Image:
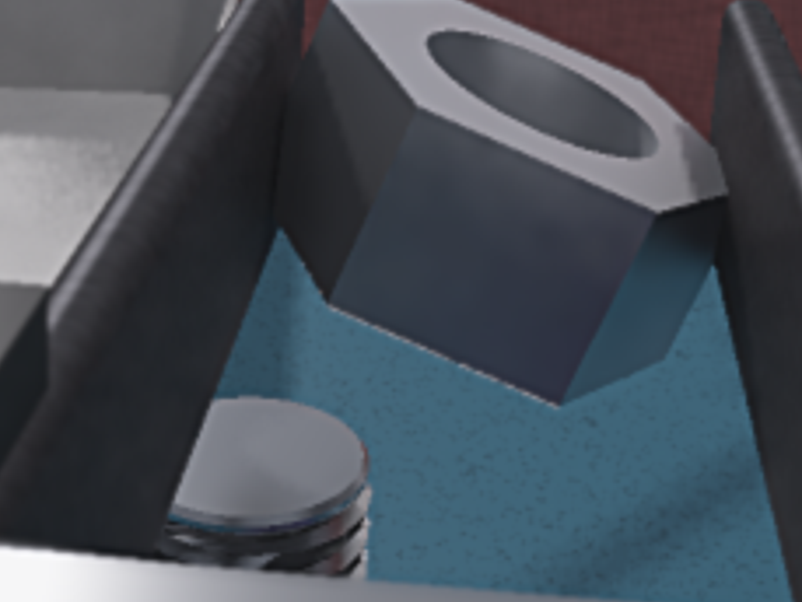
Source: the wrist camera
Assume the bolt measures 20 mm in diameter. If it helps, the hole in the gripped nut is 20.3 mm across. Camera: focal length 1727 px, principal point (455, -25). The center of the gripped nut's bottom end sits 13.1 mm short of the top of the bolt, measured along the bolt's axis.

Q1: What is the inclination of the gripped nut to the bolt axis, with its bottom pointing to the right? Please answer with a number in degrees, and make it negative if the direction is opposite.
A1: -20.3
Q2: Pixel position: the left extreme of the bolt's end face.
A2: (134, 449)
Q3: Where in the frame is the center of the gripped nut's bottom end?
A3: (456, 272)
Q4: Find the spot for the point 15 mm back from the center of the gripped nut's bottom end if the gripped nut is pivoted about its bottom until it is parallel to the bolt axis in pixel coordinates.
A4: (468, 98)
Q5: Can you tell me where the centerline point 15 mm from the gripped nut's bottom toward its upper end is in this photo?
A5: (532, 113)
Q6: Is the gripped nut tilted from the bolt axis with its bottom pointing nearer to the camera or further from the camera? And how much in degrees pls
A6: Further, 1.4°
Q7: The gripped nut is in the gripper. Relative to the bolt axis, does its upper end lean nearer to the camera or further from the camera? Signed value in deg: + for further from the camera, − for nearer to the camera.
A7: -1.4
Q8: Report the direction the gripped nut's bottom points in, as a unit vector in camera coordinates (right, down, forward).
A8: [-0.40, 0.88, 0.24]
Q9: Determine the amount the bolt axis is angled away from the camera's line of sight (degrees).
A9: 60.0°
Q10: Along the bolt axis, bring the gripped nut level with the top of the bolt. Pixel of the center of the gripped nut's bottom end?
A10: (447, 416)
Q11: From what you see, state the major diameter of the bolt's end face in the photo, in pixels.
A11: 229 px
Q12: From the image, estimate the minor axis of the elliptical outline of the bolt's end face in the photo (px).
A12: 118 px
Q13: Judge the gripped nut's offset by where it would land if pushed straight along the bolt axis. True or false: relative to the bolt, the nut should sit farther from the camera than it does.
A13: False
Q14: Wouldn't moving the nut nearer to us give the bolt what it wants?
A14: Yes
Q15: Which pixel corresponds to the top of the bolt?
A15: (249, 453)
